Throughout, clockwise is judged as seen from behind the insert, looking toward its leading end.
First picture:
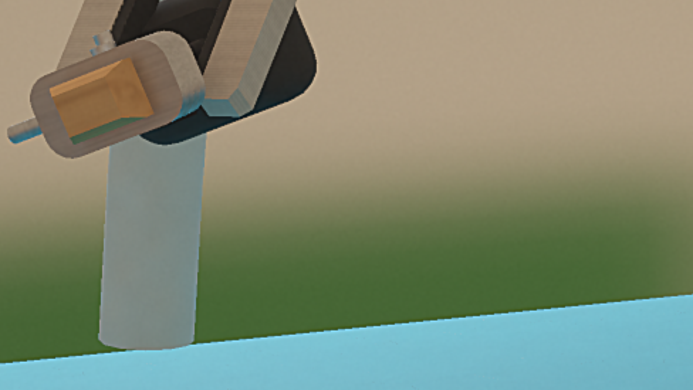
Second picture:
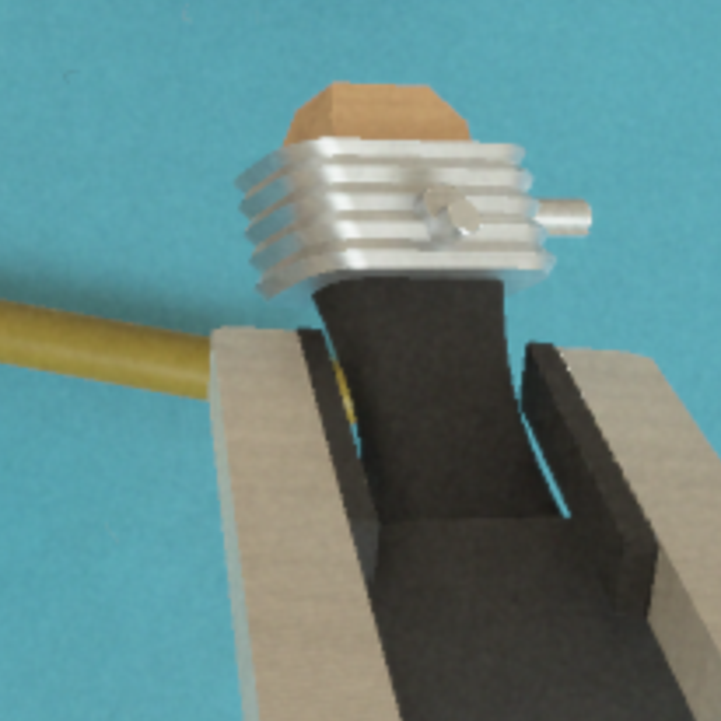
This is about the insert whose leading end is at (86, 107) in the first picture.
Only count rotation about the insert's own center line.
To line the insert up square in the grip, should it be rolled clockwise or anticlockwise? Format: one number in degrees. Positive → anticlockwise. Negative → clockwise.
19.9
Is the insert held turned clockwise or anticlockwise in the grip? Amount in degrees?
clockwise, 19.9°
